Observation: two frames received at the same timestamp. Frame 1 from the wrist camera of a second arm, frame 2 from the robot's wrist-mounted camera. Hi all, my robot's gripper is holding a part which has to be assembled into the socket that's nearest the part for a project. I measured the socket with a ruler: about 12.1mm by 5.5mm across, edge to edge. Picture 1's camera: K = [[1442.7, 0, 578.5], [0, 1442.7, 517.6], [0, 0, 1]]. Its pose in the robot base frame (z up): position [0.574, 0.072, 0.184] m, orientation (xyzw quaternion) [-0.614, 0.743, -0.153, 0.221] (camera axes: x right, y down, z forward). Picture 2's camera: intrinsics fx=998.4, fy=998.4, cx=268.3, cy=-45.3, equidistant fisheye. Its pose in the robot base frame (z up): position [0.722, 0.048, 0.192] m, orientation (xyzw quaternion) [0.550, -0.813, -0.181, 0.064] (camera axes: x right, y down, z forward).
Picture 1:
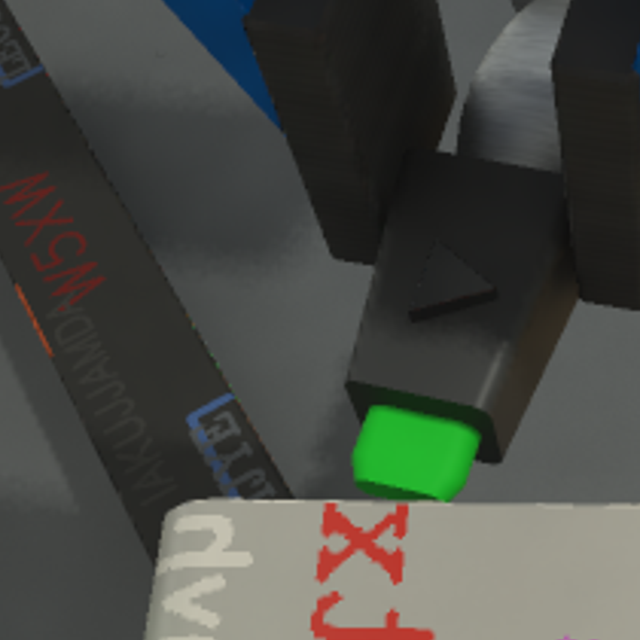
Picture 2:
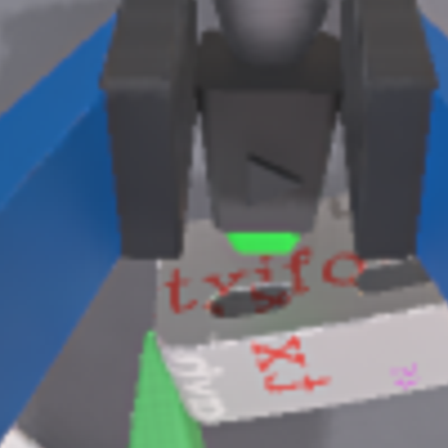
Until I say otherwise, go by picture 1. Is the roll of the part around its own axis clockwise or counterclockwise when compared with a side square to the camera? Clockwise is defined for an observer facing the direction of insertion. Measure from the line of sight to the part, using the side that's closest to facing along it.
clockwise
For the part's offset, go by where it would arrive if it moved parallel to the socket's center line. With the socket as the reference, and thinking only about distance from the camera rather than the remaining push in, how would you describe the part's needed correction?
Closer to the camera
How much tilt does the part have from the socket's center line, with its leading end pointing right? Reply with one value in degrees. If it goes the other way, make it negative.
-13
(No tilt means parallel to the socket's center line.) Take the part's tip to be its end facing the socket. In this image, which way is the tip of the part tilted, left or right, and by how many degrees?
Left, 13 degrees
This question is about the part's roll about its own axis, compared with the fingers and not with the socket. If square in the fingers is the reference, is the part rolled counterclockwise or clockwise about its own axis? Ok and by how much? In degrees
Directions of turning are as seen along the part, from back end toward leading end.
0°
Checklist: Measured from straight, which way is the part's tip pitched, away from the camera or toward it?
The tip is pitched 3° away from the camera.
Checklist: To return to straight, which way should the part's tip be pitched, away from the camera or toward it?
The tip should be pitched 3° toward the camera.
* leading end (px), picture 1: [399, 494]
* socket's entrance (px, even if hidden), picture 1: [347, 537]
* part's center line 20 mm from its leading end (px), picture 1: [466, 308]
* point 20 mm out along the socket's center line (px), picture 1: [369, 333]
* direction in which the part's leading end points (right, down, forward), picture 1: [-0.27, 0.88, -0.39]
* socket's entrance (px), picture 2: [250, 300]
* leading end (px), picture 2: [262, 245]
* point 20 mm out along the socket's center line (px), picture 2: [217, 197]
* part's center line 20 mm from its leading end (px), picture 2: [266, 134]
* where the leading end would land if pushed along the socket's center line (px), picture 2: [271, 275]
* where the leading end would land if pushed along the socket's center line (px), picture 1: [393, 558]
